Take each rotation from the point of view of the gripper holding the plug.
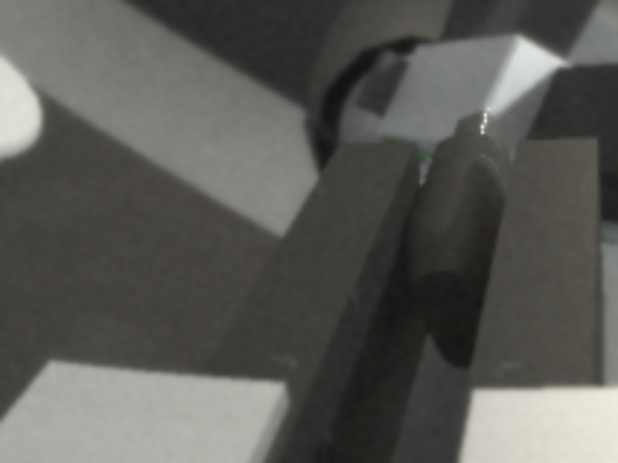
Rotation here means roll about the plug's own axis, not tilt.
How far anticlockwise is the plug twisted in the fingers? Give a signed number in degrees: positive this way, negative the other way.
19.4
